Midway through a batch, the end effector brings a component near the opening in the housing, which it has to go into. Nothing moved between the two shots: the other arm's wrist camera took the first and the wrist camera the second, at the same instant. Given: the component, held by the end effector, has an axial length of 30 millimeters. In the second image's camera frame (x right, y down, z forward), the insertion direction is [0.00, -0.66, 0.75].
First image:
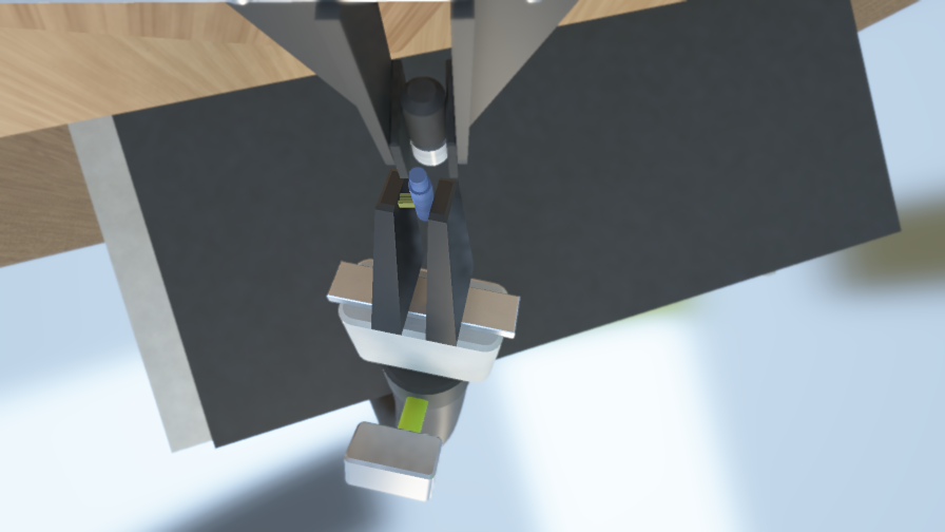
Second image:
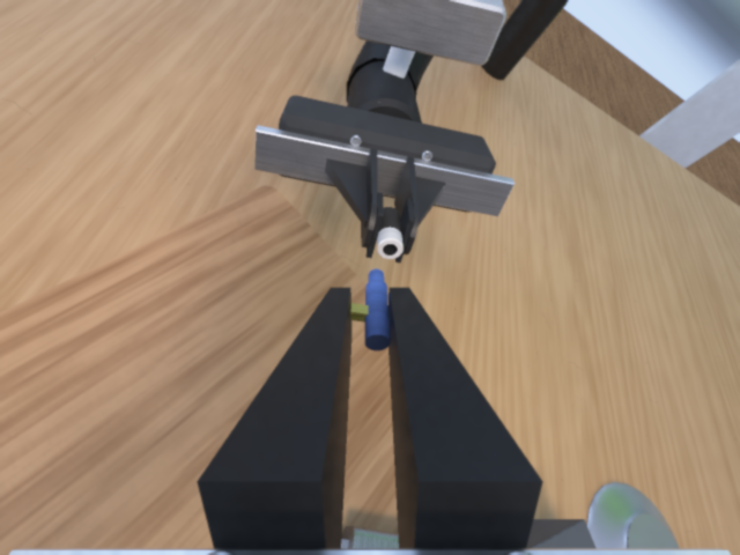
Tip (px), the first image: [417, 175]
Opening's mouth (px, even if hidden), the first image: [431, 149]
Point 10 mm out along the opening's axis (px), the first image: [434, 166]
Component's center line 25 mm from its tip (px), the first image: [425, 206]
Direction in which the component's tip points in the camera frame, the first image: [0.01, -0.24, -0.97]
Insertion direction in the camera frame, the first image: [0.01, -0.24, -0.97]
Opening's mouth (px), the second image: [390, 249]
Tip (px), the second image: [376, 274]
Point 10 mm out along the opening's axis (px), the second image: [391, 267]
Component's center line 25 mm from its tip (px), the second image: [377, 329]
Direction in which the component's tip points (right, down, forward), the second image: [0.00, -0.66, 0.75]
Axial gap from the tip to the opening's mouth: 15.3 mm
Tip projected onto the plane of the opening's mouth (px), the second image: [375, 247]
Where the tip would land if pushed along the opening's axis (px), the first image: [410, 148]
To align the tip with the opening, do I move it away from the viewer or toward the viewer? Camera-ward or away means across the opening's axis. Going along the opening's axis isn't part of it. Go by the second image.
Away
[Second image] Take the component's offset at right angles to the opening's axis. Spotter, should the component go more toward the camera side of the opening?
No
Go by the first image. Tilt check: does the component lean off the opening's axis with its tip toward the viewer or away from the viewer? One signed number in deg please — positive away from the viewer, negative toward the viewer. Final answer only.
0
